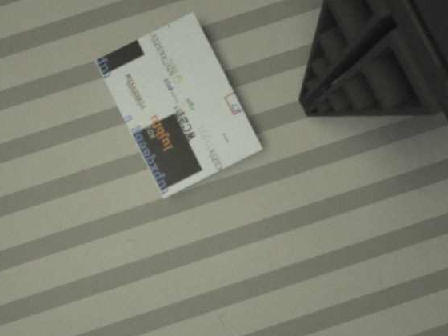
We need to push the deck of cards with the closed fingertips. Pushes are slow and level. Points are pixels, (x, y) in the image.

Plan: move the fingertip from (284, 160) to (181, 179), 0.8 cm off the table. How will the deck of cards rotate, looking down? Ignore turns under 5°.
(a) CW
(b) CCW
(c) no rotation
a
